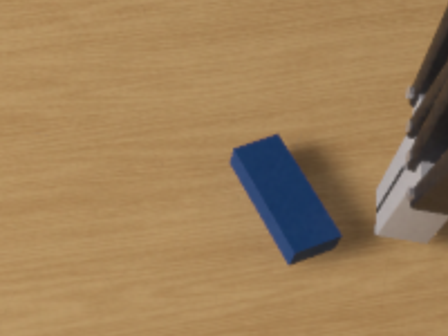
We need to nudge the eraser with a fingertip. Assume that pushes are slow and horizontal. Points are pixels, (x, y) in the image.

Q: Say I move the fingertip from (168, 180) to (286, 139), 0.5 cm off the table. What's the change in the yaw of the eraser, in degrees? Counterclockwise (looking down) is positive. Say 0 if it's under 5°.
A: -55
